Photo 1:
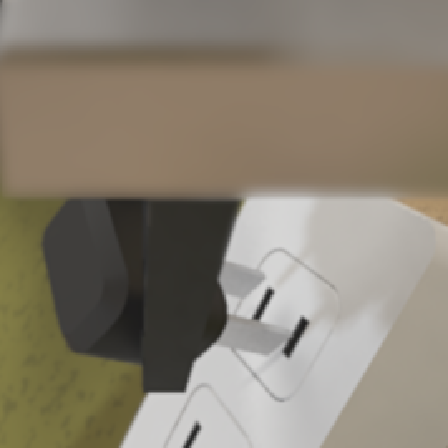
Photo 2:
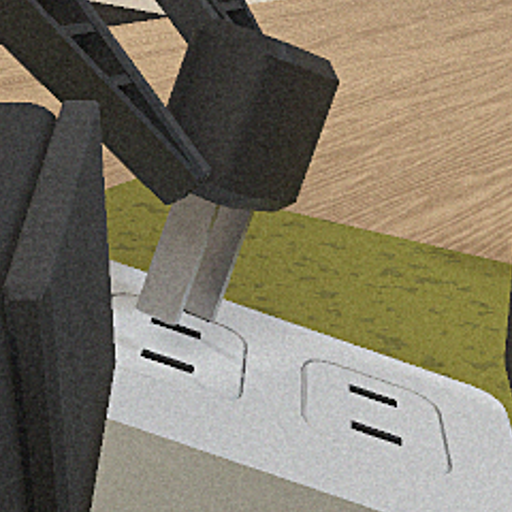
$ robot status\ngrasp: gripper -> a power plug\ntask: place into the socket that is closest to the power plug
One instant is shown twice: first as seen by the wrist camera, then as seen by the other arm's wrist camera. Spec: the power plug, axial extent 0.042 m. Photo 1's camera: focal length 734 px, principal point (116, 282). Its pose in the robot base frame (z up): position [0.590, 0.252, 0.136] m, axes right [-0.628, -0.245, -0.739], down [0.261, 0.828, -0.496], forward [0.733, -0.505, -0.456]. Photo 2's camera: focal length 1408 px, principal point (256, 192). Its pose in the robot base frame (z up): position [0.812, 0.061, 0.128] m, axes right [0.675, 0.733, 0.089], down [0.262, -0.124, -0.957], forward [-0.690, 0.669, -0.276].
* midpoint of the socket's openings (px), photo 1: (278, 320)
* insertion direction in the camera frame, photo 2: [-0.34, 0.90, 0.27]
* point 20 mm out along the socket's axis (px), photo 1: (186, 289)
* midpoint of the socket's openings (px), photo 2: (172, 343)
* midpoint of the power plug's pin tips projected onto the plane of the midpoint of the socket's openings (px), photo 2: (167, 339)
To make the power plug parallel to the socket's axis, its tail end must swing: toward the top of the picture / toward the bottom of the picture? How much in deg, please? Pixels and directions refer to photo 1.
up, 3 degrees
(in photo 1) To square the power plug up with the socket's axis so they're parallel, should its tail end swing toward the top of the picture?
yes
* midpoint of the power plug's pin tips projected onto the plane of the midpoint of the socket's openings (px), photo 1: (283, 319)
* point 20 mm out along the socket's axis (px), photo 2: (218, 217)
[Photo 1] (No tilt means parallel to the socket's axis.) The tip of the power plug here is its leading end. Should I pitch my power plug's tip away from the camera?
No.
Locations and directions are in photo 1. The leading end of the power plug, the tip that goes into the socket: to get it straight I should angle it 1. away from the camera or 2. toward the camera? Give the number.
2
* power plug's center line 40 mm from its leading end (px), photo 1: (79, 264)
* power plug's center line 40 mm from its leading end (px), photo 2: (270, 51)
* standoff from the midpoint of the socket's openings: 4 mm
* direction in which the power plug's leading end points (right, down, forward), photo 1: [0.80, 0.21, 0.56]
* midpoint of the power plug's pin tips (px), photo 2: (175, 316)
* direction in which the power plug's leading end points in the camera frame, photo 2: [-0.34, 0.94, 0.09]
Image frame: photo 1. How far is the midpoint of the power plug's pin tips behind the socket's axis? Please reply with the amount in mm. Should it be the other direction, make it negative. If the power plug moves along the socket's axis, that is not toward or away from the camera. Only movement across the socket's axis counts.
-1
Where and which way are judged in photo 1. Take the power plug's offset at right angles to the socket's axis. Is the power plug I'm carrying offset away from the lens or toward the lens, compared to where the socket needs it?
It's offset toward the lens.
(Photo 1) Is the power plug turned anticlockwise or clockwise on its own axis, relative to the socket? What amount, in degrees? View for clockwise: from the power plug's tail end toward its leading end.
clockwise, 25 degrees
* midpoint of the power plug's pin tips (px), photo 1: (267, 313)
